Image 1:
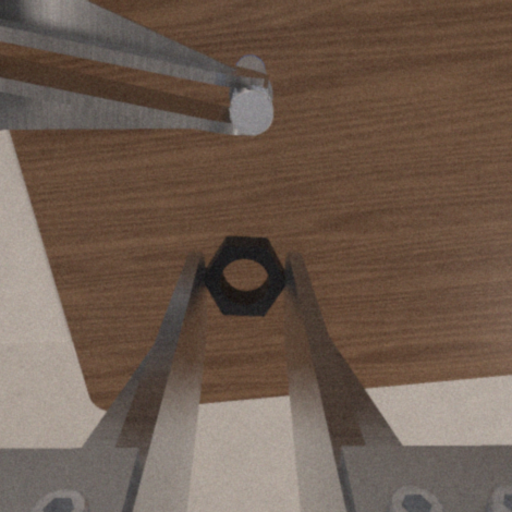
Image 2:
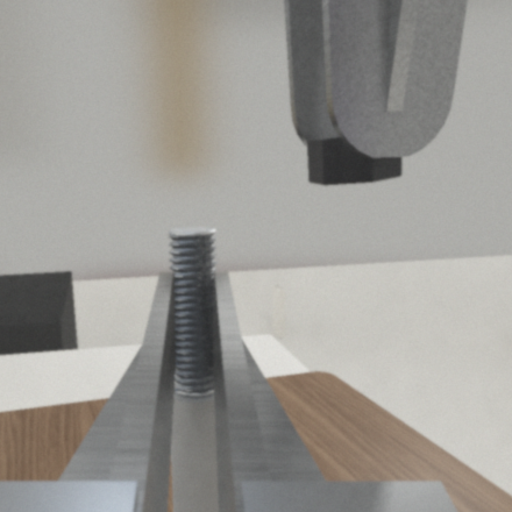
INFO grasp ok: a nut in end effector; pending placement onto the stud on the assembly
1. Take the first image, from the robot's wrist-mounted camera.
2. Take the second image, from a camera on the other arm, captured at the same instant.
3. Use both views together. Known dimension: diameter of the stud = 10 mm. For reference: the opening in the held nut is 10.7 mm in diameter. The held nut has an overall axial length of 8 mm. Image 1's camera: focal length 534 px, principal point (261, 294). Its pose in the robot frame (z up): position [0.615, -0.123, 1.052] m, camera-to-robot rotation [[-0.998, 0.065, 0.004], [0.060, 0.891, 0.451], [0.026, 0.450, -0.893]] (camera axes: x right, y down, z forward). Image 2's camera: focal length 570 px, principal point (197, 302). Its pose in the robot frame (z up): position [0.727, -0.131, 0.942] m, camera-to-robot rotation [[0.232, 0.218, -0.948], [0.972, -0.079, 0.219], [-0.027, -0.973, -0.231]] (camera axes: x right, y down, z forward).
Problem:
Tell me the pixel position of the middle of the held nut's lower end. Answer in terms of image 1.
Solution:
(245, 269)

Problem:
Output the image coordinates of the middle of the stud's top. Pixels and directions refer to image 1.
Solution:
(251, 113)

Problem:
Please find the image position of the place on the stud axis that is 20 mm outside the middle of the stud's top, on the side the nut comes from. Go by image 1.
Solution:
(252, 129)

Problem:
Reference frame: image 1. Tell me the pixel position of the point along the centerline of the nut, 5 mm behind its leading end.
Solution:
(245, 276)

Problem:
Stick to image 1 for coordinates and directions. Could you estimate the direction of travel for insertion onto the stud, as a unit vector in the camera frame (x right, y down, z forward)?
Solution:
[-0.02, -0.45, 0.89]

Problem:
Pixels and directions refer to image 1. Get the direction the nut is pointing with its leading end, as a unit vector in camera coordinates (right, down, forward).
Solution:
[0.01, -0.38, 0.93]

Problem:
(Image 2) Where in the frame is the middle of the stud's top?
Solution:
(192, 229)

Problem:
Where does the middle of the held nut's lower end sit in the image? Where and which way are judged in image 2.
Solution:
(353, 179)

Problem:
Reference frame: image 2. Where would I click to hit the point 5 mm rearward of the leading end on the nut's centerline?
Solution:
(353, 154)

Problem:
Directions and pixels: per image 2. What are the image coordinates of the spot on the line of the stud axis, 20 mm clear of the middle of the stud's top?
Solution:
(189, 125)

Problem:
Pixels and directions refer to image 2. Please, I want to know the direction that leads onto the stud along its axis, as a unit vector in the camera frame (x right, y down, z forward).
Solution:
[0.03, 0.97, 0.23]

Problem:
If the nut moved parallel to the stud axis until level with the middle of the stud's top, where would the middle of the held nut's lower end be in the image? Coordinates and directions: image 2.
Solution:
(352, 223)

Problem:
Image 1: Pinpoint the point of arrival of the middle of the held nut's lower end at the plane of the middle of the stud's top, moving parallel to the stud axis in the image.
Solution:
(246, 254)

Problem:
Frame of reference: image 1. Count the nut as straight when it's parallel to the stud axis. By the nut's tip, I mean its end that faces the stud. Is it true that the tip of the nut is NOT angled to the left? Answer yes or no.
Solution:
yes

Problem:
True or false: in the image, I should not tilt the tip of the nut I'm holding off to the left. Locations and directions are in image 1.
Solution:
False

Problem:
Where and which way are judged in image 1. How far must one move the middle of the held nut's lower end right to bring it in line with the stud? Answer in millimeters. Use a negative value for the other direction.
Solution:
+1

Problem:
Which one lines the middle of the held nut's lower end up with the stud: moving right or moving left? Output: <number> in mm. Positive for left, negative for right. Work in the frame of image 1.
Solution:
-1

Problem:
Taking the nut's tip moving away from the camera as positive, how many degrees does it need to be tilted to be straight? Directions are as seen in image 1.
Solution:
-4.6°

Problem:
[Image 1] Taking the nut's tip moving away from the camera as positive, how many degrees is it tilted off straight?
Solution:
4.6°

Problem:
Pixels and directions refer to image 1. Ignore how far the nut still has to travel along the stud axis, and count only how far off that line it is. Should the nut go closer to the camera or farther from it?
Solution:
Closer

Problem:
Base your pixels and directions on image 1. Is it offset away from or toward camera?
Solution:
Away

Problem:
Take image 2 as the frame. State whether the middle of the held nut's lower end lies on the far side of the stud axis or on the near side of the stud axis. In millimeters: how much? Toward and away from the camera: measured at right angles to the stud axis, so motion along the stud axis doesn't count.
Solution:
8 mm to the far side

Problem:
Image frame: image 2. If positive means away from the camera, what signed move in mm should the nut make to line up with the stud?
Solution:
-8 mm

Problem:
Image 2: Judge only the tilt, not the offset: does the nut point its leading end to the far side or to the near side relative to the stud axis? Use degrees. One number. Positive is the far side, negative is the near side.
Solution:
+2.9

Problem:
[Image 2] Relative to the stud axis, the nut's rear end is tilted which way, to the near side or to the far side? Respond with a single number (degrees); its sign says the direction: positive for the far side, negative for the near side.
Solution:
-2.9

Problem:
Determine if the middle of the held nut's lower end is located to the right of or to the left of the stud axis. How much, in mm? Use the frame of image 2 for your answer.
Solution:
32 mm right
